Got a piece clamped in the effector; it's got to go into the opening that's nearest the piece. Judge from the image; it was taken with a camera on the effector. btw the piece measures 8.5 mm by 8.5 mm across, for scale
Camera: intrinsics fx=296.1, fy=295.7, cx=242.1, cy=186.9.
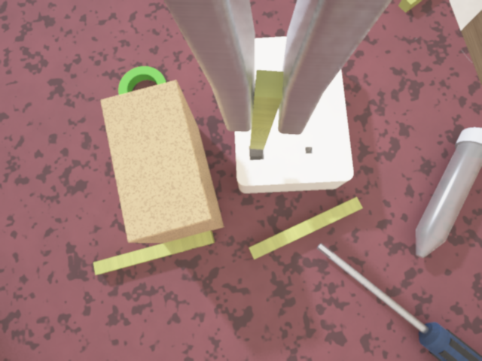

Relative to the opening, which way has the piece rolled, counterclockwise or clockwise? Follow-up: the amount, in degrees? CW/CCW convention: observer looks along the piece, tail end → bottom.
7 degrees clockwise
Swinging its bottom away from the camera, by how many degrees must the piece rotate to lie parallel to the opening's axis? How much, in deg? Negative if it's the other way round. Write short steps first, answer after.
Bottom at (257, 141)
50 mm back along its center line: (262, 116)
If it were straight, that would be at (259, 101)
The difference has a component of 14.0 px towards the camera
At about 2.24 px/mm, that's 14.0 / 2.24 = 6.2 mm
Its tail end leans asin(6.2 / 50) = 7° that way, so its bottom points away from the camera
=> -7
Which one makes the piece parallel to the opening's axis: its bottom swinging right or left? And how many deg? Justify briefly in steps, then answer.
Bottom at (257, 141)
50 mm back along its center line: (262, 116)
If it were straight, that would be at (259, 101)
The difference has a component of 3.8 px right
At about 2.4 px/mm, that's 3.8 / 2.4 = 1.6 mm
Its tail end leans asin(1.6 / 50) = 2° that way, so its bottom points left
=> 2 degrees right
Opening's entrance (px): (256, 152)
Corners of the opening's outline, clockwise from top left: (248, 146), (263, 145), (264, 159), (249, 160)
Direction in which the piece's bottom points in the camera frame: [0.01, 0.06, 1.00]
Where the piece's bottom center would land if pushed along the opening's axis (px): (256, 152)
